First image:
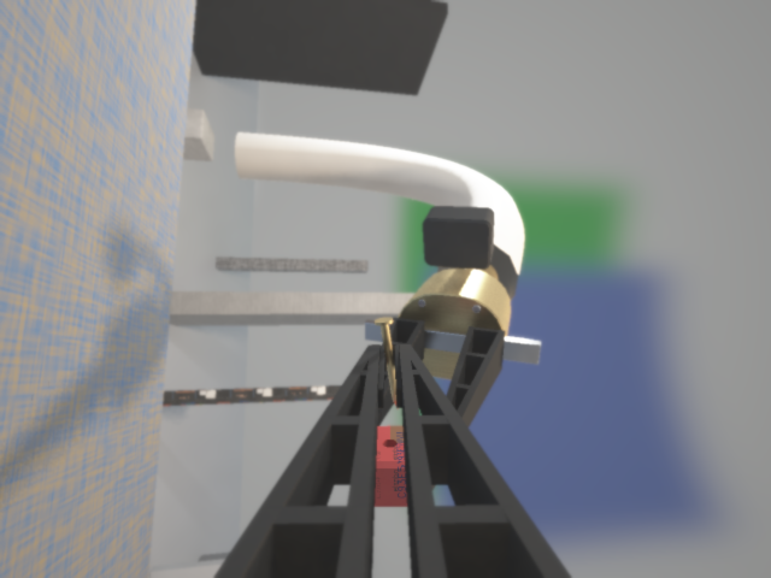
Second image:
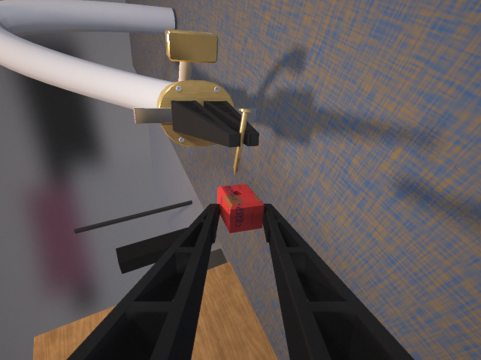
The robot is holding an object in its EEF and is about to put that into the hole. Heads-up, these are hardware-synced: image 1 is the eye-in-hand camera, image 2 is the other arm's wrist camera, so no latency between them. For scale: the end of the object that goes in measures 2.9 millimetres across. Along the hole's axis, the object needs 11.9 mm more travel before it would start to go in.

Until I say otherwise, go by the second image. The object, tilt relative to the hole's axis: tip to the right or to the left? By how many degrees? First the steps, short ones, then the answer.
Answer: Tip at (234, 175)
30 mm back along its center line: (244, 118)
If it were straight, that would be at (237, 117)
The difference has a component of 7.4 px to the right
At about 2.07 px/mm, that's 7.4 / 2.07 = 3.6 mm
Its tail end leans asin(3.6 / 30) = 7° that way, so its tip points to the left
Answer: left, 7°
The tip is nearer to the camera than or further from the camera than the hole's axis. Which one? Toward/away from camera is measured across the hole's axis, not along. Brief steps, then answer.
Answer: The second image: tip at (234, 175), hole at (237, 193)
The first image: tip at (397, 409), hole at (389, 443)
Let g be the gap along the axis, d the offset away from the second image's camera, and s the offset to the right in the second image
s ≈ -2.0 mm
In the second image it looks 9.1 mm out along the axis: 0.9 g + 0.44 d = 9.1
In the first image it looks 11.6 mm out along the axis: 0.86 g - 0.49 d + 0.17 s = 11.6
Solving: g = 11.9 mm, d = -3.6 mm
Answer: nearer
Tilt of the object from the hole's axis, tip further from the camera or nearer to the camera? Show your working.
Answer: If it were straight, the object would be seen about 68° from end-on
It's seen about 72° from end-on
Its tail end leans 72 - 68 = 4° further from the camera, so its tip points nearer to the camera
Answer: nearer
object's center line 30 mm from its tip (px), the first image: (385, 331)
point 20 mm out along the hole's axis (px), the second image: (239, 159)
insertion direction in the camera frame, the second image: [-0.04, 0.92, 0.40]
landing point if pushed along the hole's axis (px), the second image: (234, 195)
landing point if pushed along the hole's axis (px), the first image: (397, 439)
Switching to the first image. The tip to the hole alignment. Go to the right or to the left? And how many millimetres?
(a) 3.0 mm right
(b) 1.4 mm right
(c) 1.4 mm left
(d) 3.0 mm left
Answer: d
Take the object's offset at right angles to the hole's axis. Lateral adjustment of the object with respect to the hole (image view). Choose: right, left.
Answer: Left
